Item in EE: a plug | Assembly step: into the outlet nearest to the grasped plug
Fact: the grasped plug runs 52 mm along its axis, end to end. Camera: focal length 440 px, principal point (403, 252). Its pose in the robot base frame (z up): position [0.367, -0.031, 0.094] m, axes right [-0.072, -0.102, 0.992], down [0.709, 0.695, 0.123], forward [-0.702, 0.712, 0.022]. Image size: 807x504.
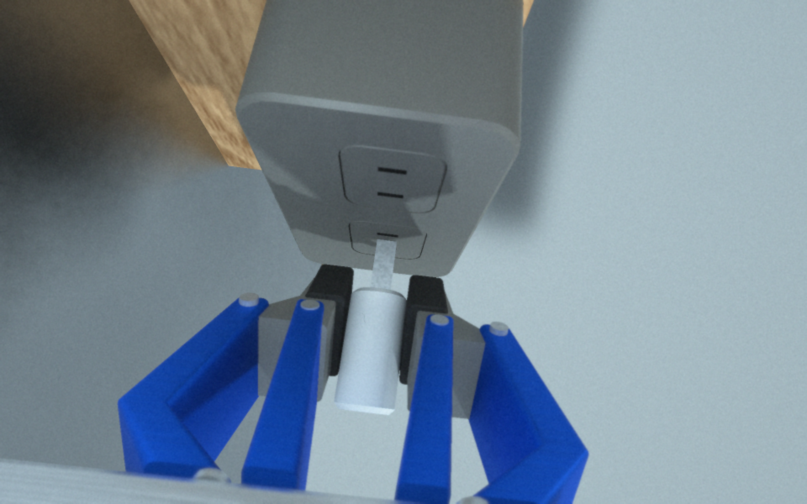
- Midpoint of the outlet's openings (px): (386, 241)
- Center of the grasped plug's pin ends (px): (386, 247)
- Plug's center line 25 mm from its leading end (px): (376, 320)
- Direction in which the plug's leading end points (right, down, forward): [0.11, -0.93, 0.34]
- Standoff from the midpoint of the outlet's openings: 1.9 mm
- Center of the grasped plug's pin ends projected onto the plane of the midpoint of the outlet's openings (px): (387, 241)
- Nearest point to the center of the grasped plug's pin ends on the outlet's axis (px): (386, 247)
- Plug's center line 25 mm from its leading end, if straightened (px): (377, 320)

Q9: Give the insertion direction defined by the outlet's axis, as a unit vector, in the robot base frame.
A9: [-0.91, -0.42, 0.00]

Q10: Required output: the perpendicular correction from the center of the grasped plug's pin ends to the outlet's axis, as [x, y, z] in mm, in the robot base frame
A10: [-0.1, 0.1, -0.1]

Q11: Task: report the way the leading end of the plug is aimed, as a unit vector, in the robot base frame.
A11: [-0.91, -0.42, 0.01]

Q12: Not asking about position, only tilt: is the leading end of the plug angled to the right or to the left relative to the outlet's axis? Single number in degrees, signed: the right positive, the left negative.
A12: 0

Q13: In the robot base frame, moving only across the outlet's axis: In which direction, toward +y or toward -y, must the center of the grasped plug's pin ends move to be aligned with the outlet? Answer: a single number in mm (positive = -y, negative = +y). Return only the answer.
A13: -0.1

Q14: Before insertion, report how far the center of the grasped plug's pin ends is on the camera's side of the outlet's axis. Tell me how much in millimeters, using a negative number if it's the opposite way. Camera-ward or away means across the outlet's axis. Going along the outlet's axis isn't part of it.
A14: +0.2

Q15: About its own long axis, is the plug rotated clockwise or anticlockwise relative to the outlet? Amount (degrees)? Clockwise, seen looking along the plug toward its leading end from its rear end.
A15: 0°
